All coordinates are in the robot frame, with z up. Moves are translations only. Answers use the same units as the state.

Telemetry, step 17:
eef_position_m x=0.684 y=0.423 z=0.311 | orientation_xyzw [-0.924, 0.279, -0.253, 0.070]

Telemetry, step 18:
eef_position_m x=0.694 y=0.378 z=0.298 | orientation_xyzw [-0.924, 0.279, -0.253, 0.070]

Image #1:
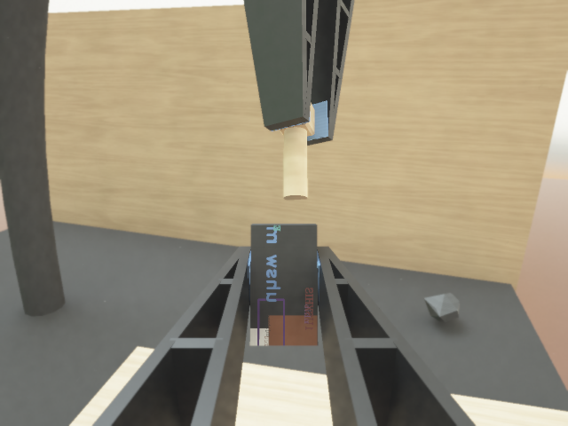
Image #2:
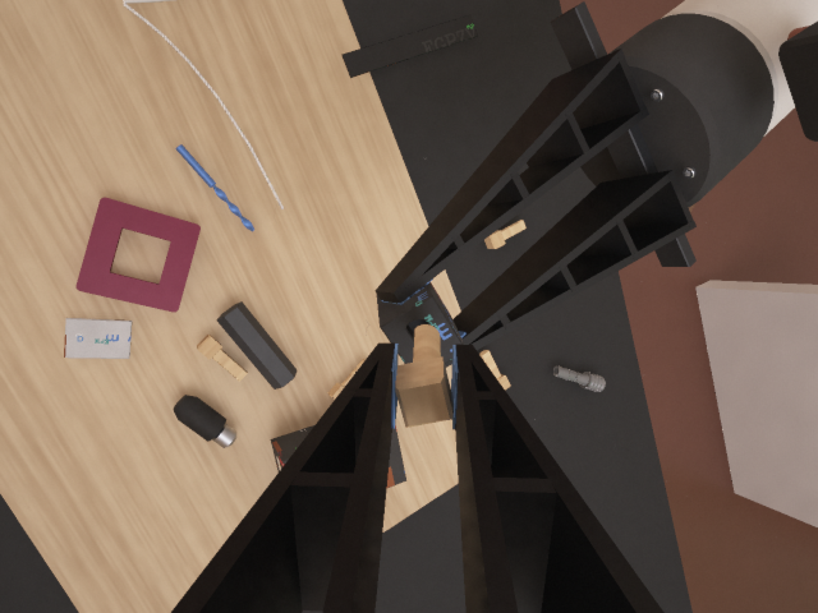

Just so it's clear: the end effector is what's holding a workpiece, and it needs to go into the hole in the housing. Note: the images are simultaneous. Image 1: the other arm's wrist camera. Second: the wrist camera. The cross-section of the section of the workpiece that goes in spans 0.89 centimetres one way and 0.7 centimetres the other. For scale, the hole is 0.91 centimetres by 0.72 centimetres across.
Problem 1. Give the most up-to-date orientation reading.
[-0.924, 0.279, -0.253, 0.070]
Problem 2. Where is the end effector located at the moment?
x=0.694 y=0.378 z=0.298
